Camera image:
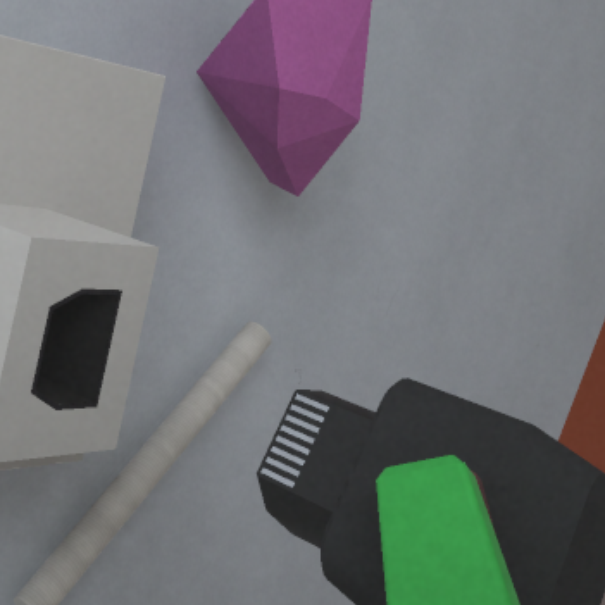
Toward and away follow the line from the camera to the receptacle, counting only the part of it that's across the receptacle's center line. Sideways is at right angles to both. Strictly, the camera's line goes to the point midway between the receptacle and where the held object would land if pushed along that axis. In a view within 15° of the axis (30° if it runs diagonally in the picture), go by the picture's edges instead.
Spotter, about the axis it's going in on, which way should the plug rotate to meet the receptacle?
Counterclockwise
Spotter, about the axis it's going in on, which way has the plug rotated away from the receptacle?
Clockwise
